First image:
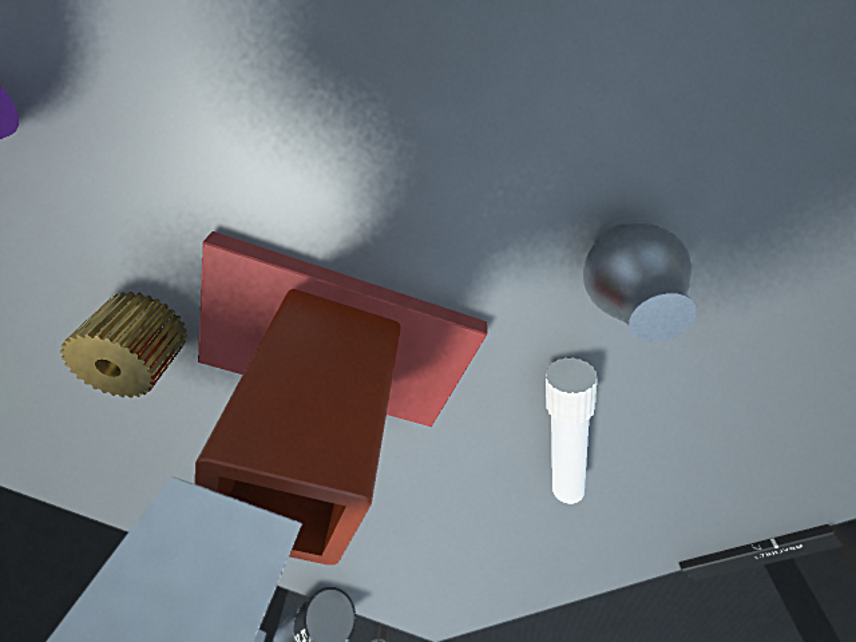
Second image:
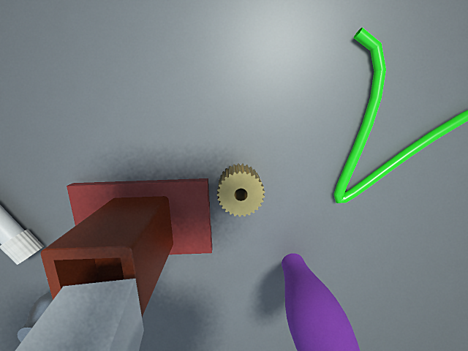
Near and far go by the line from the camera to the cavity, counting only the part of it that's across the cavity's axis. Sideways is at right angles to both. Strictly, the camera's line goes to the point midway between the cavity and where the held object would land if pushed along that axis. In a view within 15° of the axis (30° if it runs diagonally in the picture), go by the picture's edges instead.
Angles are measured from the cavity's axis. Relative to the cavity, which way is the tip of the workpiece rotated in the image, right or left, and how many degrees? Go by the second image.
Left, 7 degrees
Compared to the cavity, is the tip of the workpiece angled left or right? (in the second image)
Left.
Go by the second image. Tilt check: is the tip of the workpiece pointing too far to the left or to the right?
left
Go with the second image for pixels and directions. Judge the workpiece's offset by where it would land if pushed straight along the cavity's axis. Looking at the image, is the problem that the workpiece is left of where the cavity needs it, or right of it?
It's right of it.
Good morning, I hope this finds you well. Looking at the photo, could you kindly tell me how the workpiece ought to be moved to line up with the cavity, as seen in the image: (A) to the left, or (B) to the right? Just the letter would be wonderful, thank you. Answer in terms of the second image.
A
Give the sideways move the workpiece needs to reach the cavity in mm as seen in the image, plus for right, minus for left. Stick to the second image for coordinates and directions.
-9 mm
